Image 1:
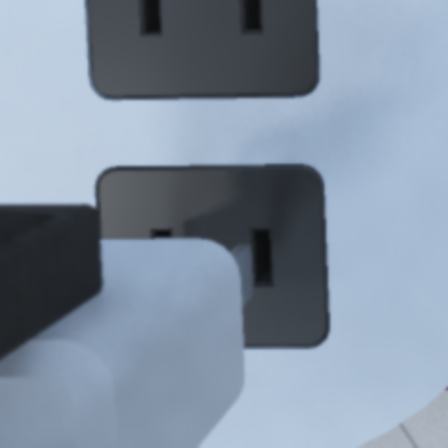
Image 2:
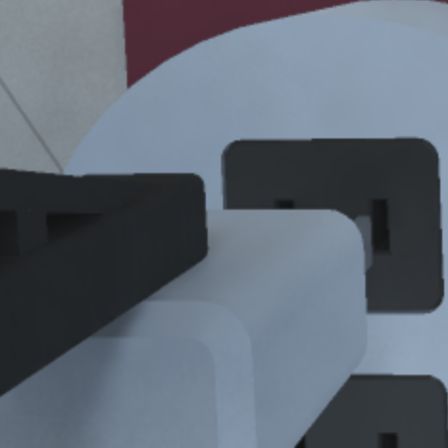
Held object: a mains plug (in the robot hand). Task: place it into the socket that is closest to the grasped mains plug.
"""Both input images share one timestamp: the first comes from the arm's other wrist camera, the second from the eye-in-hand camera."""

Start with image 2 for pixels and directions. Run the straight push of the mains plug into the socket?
Yes. It's lined up and straight, so guide it straight in.
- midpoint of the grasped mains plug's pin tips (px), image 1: (195, 269)
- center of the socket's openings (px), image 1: (212, 257)
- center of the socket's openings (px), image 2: (332, 226)
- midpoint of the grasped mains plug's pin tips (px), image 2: (317, 239)
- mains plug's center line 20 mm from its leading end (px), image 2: (242, 300)
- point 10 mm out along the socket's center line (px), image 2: (300, 252)
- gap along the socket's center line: 4.9 mm
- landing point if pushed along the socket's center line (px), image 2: (332, 227)
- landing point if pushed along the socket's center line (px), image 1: (211, 256)

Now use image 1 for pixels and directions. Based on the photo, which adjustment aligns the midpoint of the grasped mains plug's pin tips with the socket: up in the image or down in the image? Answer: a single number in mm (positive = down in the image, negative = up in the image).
0.1
